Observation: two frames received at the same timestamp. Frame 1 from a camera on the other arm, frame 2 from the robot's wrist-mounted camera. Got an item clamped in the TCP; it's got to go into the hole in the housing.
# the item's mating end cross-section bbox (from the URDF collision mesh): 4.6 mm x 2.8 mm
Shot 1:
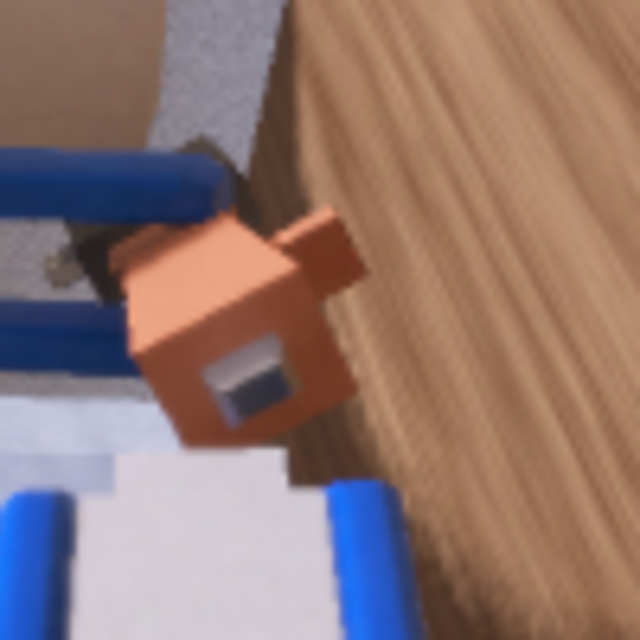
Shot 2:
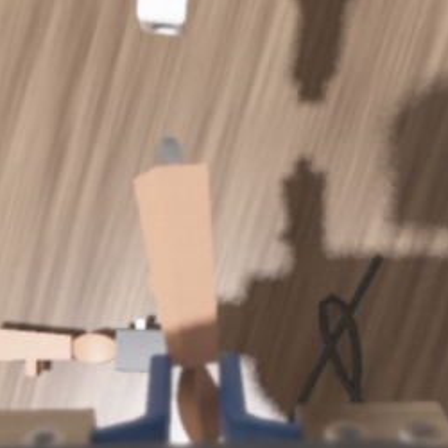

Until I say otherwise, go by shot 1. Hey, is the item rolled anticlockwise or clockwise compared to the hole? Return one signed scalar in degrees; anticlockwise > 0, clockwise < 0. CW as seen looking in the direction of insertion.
-25
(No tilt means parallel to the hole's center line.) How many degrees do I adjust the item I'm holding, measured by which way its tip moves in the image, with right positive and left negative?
-6°
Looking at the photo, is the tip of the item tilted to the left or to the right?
To the right.
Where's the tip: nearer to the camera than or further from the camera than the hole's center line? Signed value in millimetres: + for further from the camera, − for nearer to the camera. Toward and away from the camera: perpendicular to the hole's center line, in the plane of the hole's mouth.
+1.5
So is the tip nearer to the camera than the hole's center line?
No
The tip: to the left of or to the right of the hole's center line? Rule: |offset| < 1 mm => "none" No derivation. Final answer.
Right
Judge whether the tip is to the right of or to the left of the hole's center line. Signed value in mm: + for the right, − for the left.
+3.2
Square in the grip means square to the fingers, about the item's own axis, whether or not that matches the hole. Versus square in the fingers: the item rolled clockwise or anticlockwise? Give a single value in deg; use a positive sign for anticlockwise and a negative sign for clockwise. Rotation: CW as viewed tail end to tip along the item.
-24
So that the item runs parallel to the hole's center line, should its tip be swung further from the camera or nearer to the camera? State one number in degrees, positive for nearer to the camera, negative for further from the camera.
-13
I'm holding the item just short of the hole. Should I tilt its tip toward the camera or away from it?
Away from the camera.
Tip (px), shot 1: (259, 392)
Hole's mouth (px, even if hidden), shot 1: (201, 503)
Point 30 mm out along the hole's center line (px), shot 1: (194, 252)
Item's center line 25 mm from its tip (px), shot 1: (206, 300)
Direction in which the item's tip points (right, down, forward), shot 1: [0.13, 0.33, -0.93]
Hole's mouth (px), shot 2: (162, 28)
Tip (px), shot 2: (164, 139)
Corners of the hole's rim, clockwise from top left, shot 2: (149, 22), (173, 24), (174, 33), (152, 31)
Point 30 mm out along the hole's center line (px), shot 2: (145, 246)
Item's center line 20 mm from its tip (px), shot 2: (182, 273)
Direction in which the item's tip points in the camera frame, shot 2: [-0.13, -0.98, -0.18]
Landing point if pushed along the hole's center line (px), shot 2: (173, 34)
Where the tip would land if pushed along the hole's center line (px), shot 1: (269, 526)
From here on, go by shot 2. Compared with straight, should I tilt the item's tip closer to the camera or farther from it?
Closer to the camera.
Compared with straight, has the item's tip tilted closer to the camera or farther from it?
Farther from the camera.
